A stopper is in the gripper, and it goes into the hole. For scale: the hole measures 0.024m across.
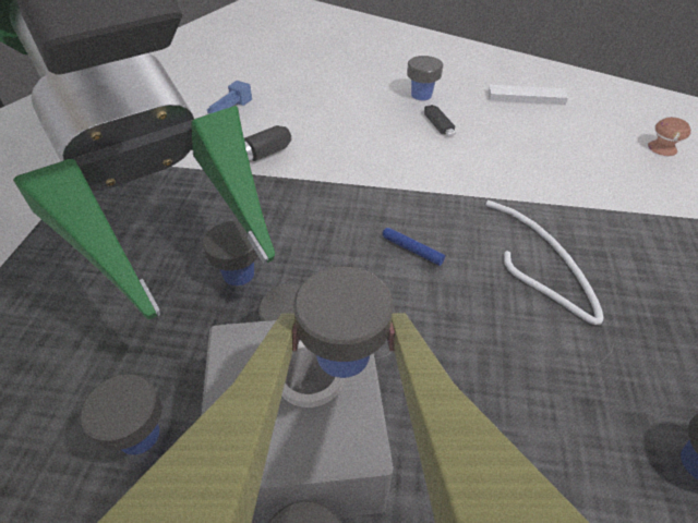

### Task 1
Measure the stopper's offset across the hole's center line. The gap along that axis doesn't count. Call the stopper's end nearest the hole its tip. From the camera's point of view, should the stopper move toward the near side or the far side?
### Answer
Toward the far side.
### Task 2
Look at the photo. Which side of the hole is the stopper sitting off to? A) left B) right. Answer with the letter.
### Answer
B
